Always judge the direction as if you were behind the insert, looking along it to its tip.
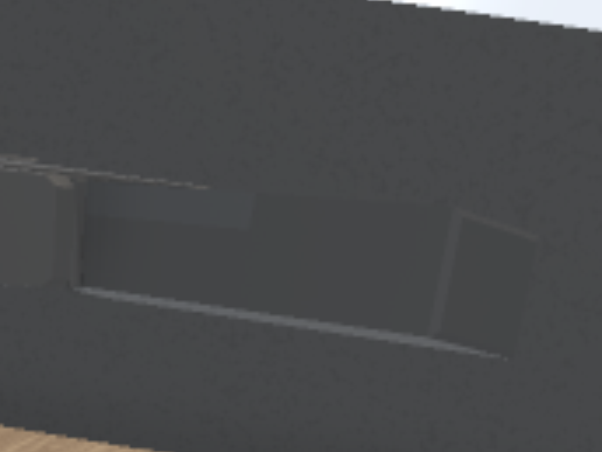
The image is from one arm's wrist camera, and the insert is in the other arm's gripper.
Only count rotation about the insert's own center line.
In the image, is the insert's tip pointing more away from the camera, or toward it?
Toward

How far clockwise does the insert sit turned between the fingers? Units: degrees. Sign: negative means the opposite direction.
-10.1

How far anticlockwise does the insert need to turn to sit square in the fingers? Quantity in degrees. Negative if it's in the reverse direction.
-10.1
